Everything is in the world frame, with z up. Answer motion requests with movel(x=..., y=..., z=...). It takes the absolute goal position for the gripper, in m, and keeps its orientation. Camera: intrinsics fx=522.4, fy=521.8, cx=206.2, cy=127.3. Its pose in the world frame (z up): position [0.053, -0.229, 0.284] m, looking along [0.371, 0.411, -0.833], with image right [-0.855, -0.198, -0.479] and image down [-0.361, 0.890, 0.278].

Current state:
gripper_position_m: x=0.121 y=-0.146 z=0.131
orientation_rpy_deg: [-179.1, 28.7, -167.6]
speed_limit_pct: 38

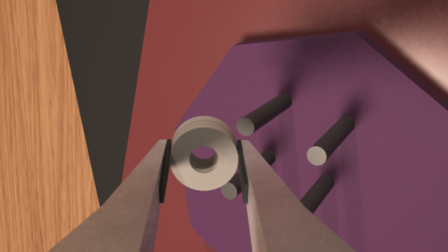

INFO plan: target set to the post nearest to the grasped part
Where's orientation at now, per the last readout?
[-179.1, 28.7, -167.6]
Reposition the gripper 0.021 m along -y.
movel(x=0.121, y=-0.167, z=0.131)
